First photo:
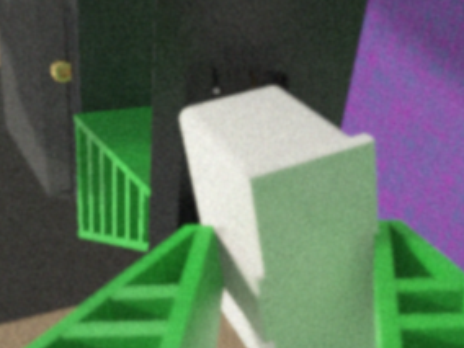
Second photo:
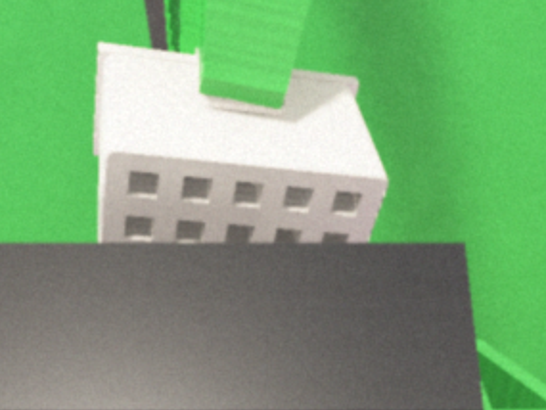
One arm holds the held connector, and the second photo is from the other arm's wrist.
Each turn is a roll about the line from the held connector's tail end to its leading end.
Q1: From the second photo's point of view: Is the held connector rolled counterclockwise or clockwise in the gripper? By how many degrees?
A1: clockwise, 1.8 degrees
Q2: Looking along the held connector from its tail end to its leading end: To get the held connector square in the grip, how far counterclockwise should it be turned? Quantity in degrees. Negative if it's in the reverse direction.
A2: -1.8
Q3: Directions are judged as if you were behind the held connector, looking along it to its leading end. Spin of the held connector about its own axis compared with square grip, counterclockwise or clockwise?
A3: counterclockwise
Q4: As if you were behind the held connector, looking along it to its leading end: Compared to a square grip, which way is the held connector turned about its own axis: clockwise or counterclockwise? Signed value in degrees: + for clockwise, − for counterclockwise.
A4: -1.8
